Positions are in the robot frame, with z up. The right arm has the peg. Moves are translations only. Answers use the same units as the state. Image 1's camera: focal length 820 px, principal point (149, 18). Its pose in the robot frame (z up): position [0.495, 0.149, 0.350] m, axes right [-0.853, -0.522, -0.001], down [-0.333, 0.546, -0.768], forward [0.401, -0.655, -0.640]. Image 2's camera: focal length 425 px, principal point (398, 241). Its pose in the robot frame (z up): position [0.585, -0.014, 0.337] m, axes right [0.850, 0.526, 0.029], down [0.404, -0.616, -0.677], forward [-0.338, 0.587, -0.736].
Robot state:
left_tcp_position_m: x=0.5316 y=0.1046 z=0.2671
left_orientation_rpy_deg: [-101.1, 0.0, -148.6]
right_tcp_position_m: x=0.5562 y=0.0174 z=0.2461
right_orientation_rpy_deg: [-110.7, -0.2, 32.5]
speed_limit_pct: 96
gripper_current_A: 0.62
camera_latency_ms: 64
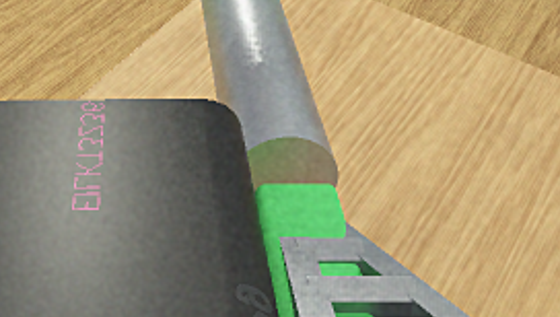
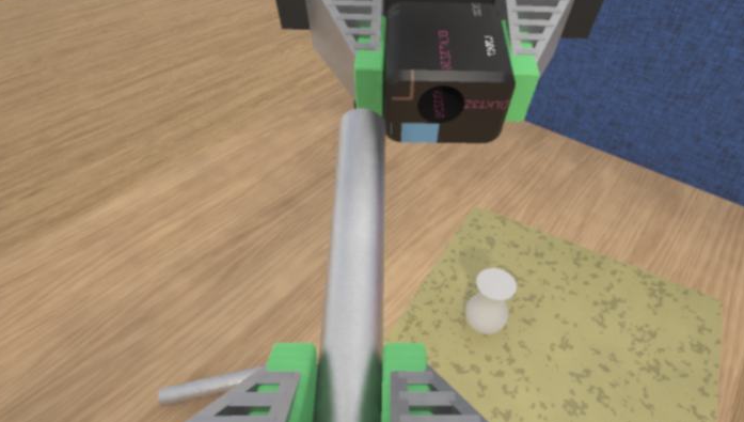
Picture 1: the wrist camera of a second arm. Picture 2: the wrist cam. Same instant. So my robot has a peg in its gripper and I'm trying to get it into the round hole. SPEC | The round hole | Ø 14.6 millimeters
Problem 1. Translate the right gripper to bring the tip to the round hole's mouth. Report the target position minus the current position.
x=0.0192 y=0.0146 z=0.0067
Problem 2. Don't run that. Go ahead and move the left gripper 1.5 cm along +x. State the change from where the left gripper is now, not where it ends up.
x=0.0150 y=0.0000 z=0.0000
